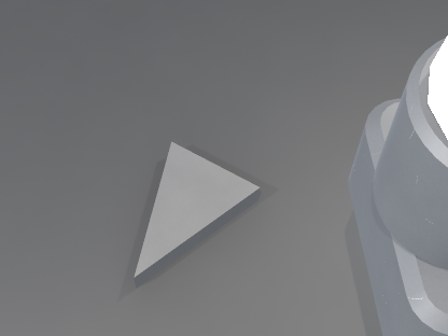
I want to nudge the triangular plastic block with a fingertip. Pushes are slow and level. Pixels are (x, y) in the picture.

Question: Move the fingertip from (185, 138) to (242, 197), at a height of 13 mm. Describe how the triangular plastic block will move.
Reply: It slides, and turns clockwise by about 15° (seen from above).
